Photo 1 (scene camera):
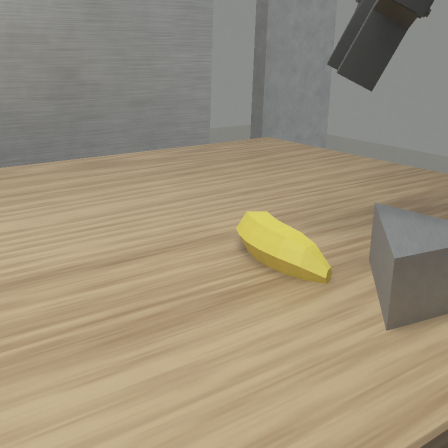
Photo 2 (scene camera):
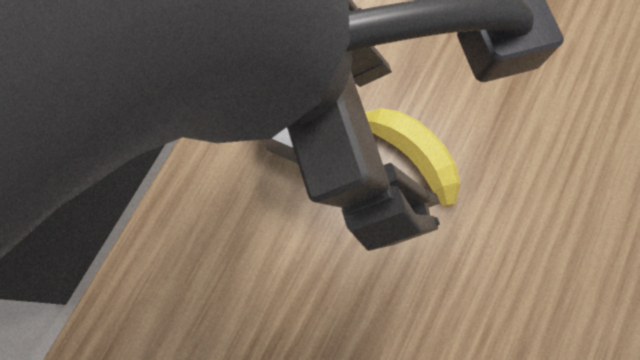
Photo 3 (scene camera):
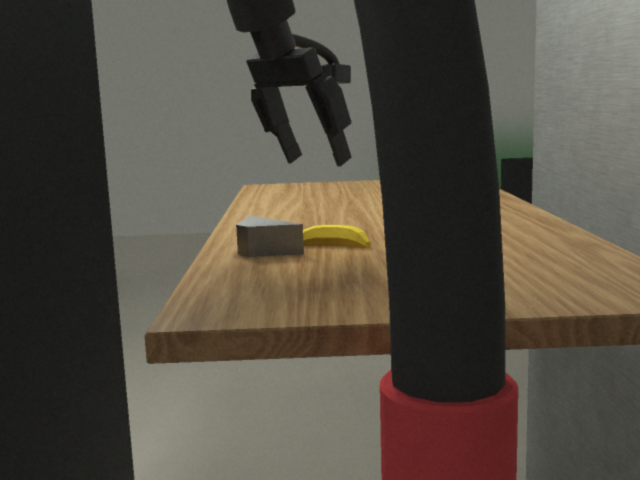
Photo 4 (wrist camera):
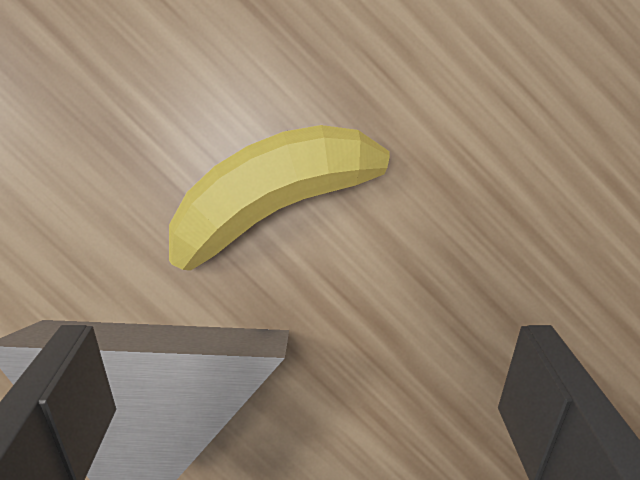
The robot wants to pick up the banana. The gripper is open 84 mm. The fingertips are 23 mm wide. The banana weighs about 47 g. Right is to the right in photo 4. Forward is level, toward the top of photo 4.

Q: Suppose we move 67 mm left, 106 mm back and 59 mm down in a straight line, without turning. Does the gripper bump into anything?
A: No.
